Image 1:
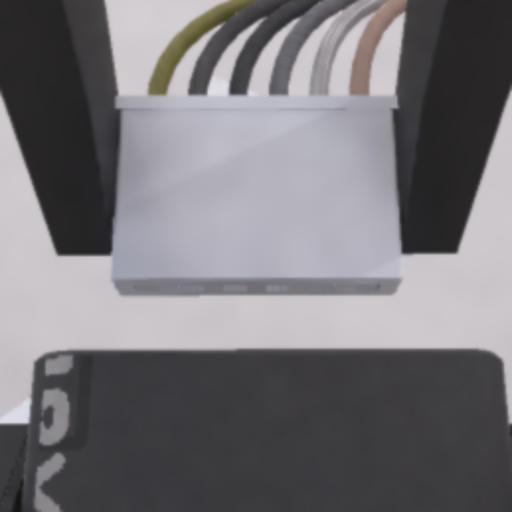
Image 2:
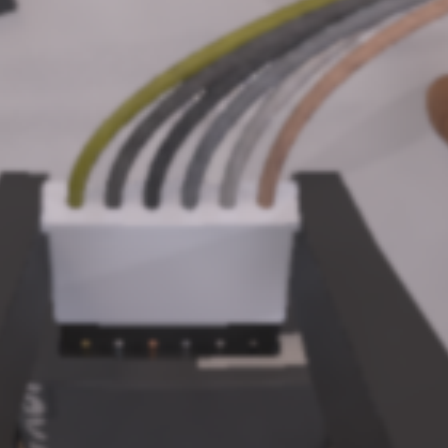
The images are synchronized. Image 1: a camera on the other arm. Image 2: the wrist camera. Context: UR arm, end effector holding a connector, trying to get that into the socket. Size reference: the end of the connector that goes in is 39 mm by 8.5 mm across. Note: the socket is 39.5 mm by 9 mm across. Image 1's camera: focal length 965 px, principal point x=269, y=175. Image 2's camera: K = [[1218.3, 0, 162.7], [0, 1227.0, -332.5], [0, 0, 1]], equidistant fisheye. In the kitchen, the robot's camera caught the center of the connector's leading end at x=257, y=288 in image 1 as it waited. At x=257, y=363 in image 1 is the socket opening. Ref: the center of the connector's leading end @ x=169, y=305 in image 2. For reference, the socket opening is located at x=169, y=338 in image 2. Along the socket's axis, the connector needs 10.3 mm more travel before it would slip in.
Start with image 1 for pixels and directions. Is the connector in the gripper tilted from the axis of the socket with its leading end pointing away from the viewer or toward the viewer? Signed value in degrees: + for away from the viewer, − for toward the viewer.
0.0

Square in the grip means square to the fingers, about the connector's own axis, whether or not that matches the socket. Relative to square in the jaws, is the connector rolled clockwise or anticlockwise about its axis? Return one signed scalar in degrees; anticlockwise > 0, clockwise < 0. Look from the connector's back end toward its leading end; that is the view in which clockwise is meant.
0.0

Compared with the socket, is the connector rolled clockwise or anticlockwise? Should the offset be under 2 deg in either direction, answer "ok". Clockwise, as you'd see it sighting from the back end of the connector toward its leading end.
ok
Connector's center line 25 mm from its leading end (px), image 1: x=257, y=122
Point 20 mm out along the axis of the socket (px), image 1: x=257, y=221
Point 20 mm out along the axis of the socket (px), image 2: x=169, y=271
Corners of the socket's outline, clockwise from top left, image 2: x=60, y=317, x=278, y=317, x=282, y=356, x=57, y=357
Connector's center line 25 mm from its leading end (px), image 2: x=170, y=212
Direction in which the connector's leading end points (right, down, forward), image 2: [0.00, 0.92, 0.39]
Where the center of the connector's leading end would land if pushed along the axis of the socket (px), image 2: x=169, y=338
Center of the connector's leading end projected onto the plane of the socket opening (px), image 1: x=257, y=363
